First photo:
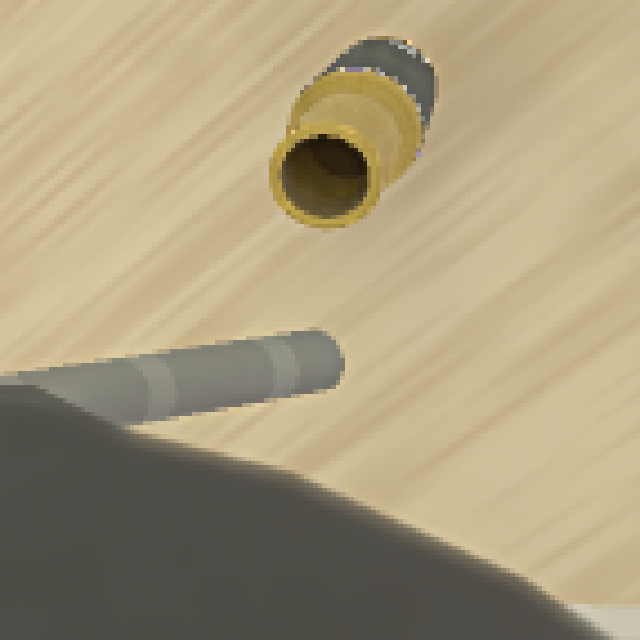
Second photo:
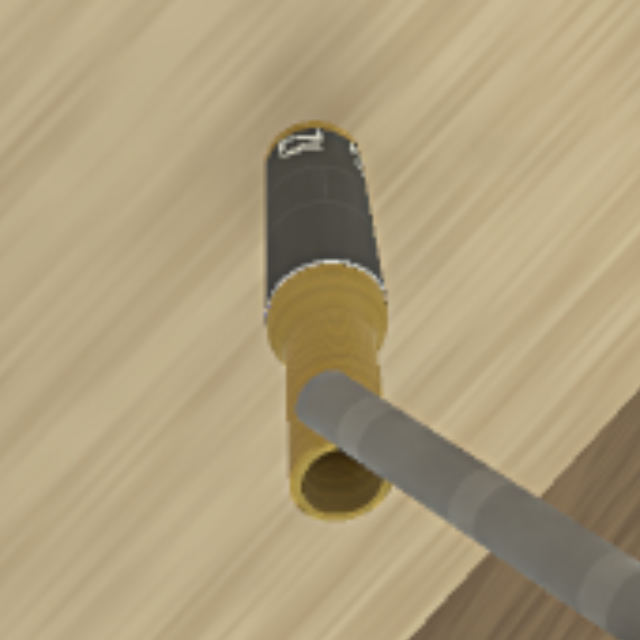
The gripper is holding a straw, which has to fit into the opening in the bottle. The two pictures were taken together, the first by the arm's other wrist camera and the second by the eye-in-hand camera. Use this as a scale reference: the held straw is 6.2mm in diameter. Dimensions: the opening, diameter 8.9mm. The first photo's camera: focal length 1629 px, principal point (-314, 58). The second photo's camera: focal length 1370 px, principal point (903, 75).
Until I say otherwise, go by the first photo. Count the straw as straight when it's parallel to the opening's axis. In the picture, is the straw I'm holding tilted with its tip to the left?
No
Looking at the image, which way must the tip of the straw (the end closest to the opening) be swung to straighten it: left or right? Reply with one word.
left
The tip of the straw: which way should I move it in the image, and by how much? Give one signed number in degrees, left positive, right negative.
30.2°
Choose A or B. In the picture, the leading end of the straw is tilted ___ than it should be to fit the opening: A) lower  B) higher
A
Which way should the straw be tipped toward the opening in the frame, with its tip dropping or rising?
rising
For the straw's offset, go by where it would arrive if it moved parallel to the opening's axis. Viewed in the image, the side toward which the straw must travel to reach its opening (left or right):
Left
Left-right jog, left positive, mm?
0.7 mm
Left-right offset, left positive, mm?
-0.7 mm
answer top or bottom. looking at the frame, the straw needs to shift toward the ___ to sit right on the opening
top
